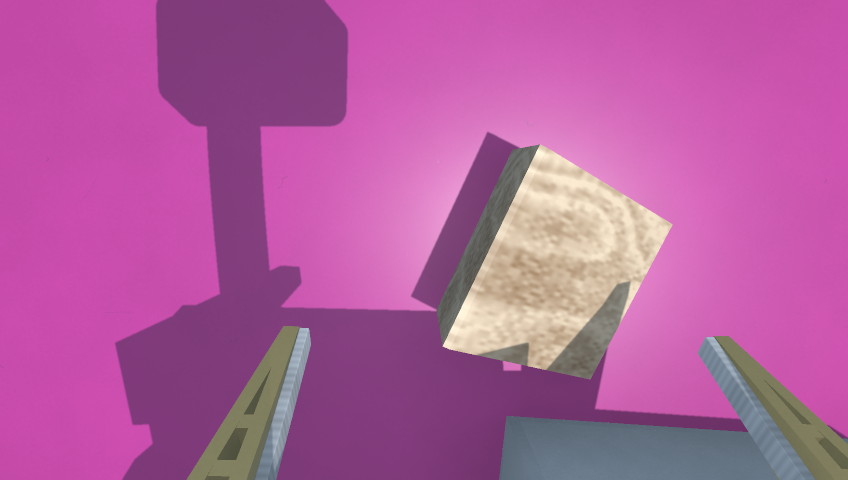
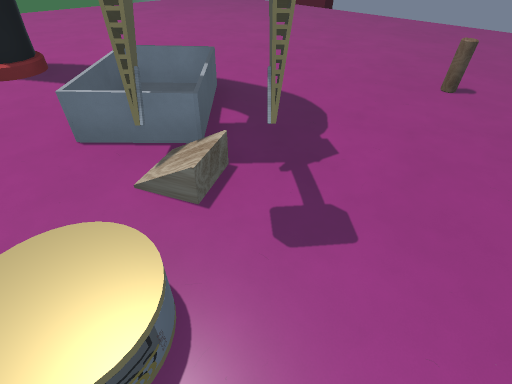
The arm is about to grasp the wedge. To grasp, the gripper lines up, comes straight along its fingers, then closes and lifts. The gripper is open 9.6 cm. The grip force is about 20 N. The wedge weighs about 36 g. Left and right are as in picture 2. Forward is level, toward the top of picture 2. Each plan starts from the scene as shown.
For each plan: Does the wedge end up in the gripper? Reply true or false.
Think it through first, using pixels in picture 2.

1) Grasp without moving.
Open fingertips: [144, 125] and [267, 123]
Their height above the table: 4.1 cm
Way in: clear.
Between the pads: nothing. They close 0.8 cm short of it.
Answer: false

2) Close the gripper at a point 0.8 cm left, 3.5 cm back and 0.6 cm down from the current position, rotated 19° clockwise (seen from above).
Open fingertips: [130, 144] and [255, 165]
Their height above the table: 3.5 cm
Way in: clear.
Between the pads: nothing. They close 0.1 cm short of it.
Answer: false
